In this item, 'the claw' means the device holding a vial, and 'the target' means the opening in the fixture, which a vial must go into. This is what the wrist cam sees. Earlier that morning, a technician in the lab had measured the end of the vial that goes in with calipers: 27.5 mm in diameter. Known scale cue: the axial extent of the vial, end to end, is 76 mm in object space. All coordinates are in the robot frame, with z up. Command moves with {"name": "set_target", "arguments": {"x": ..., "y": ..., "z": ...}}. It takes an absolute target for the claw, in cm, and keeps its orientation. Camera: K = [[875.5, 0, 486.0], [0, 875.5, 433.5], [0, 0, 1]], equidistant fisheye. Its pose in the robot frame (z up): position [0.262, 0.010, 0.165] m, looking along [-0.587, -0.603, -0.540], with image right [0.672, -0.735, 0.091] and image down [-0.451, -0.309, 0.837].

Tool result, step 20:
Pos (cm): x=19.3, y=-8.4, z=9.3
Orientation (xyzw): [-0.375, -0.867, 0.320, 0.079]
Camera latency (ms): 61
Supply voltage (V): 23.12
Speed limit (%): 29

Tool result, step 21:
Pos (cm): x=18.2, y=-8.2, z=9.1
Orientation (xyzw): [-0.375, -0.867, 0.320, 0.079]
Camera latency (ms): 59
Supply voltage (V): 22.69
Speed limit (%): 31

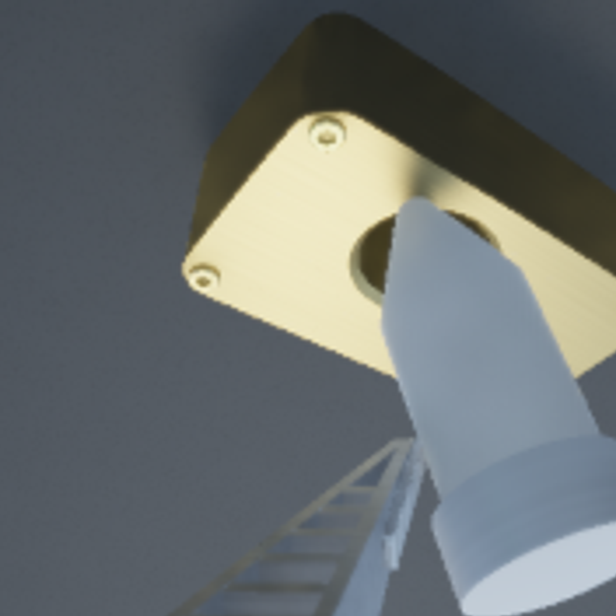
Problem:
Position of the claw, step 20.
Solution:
x=19.3, y=-8.4, z=9.3
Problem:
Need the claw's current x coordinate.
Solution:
18.2 cm
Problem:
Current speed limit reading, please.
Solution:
31%
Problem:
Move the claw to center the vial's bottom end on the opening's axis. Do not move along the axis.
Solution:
{"name": "set_target", "arguments": {"x": 17.0, "y": -9.5, "z": 9.1}}
